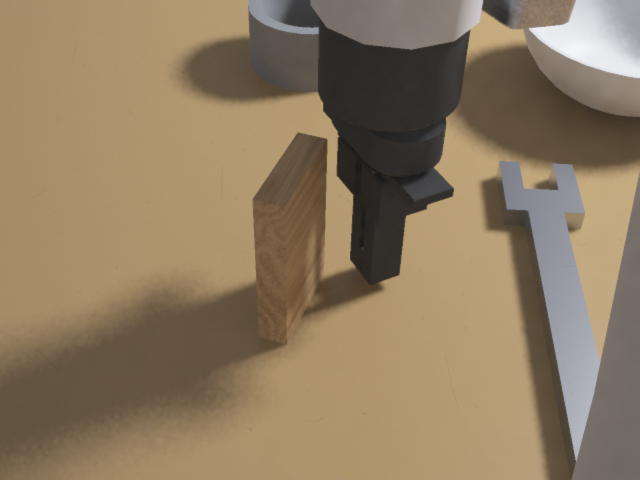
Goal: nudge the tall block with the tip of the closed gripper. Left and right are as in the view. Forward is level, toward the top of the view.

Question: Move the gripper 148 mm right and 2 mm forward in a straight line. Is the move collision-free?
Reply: No
